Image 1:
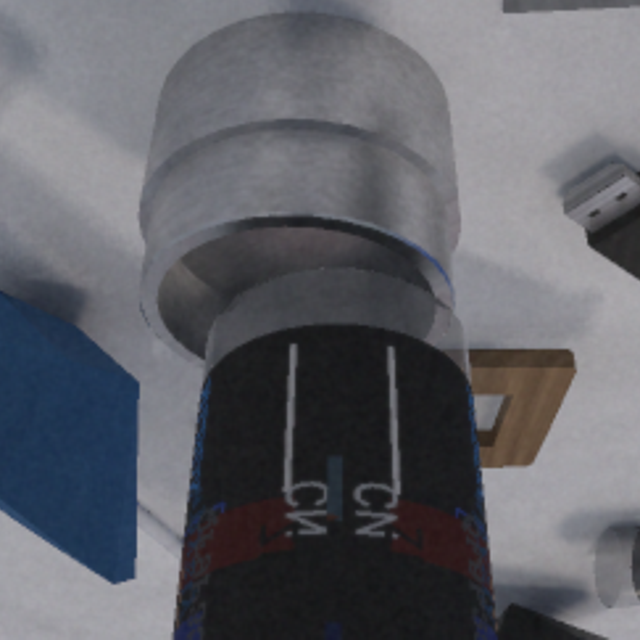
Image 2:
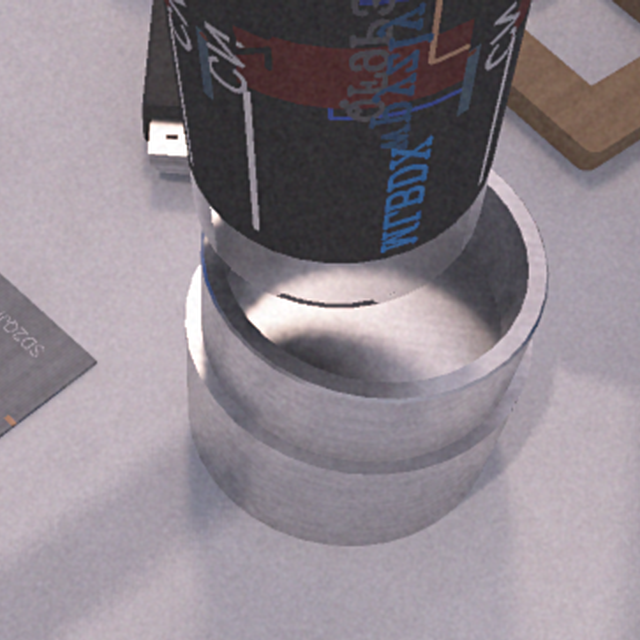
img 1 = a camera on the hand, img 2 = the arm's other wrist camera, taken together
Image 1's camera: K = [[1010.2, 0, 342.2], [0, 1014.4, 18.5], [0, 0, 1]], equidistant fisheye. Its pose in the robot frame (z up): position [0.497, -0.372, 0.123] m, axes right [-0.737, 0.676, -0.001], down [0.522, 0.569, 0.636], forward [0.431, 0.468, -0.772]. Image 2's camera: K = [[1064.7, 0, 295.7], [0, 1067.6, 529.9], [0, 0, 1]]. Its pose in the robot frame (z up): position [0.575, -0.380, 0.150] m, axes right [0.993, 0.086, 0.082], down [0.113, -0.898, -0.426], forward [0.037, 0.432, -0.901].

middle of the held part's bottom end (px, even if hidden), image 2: (337, 193)
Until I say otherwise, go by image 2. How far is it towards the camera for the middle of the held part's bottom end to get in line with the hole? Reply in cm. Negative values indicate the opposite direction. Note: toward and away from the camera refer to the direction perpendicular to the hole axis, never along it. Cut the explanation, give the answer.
0.15
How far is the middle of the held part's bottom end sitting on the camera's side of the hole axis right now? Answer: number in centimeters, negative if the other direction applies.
-0.15
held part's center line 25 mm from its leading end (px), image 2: (343, 40)
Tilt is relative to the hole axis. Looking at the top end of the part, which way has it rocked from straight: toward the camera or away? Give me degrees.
Toward the camera, 6°
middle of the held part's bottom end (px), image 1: (337, 346)
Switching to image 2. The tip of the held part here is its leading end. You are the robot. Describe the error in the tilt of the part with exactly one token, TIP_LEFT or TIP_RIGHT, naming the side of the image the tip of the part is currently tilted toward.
TIP_RIGHT
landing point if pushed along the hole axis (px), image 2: (331, 233)
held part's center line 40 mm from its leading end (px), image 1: (335, 605)
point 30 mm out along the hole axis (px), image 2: (418, 66)
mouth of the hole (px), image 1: (296, 313)
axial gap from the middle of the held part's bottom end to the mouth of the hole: 0.74 cm
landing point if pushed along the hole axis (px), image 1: (337, 303)
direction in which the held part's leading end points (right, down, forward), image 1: [0.00, -0.53, 0.85]
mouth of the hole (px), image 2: (376, 251)
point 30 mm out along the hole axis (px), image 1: (289, 500)
